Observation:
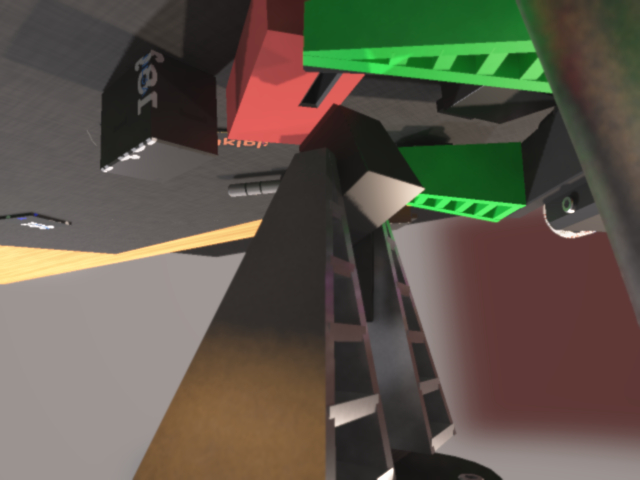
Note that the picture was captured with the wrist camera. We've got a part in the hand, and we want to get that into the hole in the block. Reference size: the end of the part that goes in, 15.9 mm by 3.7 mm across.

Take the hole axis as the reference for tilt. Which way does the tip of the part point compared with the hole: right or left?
Left

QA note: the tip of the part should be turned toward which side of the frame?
Right

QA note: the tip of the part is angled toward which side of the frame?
Left

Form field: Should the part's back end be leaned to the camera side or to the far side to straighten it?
The back end should be leaned 20° to the far side.

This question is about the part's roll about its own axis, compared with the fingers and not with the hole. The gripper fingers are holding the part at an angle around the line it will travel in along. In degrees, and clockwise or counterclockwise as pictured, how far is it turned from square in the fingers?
25 degrees, counterclockwise

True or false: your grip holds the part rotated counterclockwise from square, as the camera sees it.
True

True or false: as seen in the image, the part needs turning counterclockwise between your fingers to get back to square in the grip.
False

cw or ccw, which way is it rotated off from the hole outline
cw
